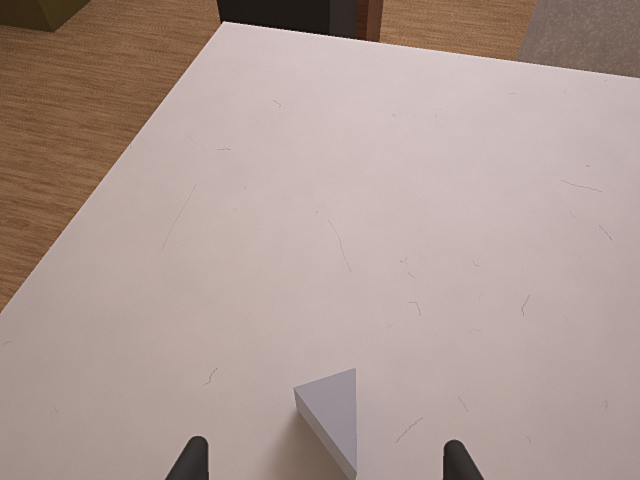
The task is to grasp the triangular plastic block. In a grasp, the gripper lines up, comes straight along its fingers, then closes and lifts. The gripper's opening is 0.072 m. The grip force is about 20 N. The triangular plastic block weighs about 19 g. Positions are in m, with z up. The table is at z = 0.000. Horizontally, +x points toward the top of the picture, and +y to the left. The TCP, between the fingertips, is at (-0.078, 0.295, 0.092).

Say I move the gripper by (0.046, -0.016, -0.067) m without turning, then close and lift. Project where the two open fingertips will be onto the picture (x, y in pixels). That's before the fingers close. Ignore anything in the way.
(284, 391) and (432, 393)

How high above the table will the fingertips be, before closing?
0.025 m

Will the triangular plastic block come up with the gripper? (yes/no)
yes
